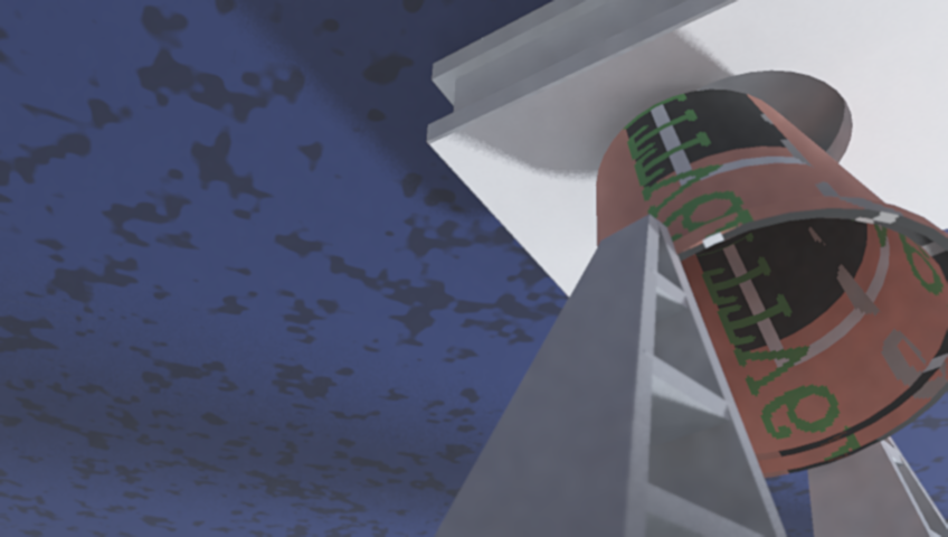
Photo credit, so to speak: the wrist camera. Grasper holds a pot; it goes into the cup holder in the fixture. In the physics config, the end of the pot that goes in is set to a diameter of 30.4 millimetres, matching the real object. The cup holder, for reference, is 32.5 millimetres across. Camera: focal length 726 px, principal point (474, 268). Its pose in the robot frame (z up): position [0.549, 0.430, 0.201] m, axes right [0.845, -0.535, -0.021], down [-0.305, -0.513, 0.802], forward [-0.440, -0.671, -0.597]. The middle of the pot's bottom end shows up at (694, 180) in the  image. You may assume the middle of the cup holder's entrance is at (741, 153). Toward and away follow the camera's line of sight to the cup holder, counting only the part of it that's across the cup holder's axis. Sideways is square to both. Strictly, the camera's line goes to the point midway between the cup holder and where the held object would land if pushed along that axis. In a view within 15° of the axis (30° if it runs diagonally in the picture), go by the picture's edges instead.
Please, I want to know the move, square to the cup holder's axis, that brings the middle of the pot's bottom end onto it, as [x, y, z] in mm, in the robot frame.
[7.3, -4.3, 0.0]
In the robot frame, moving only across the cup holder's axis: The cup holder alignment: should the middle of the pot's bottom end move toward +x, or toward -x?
+x
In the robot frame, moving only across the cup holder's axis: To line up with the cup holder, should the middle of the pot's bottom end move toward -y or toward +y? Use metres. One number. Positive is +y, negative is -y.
-0.004
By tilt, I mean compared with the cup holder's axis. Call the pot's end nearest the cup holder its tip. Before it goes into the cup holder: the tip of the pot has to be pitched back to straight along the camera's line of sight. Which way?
Toward the lens
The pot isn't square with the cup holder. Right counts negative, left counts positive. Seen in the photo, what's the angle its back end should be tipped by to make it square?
7.4°
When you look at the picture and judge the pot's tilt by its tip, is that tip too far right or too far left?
The tip is too far left.
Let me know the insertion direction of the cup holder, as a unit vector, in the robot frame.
[0.00, 0.00, -1.00]
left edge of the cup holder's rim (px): (640, 180)
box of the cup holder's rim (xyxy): [637, 70, 852, 219]
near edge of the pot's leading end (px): (667, 98)
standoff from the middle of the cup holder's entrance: 0.006 m
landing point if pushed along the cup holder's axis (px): (688, 153)
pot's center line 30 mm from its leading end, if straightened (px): (730, 349)
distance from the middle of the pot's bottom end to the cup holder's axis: 0.008 m
